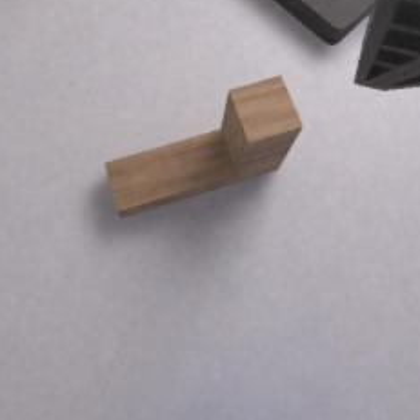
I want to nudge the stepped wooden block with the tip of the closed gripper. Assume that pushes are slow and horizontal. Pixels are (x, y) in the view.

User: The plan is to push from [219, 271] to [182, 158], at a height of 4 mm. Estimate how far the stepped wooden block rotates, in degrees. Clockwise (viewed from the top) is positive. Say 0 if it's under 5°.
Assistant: 36

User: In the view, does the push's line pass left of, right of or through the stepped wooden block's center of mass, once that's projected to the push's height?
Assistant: Left of it

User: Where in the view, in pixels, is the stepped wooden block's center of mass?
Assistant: [221, 150]

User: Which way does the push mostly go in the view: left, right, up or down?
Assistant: up
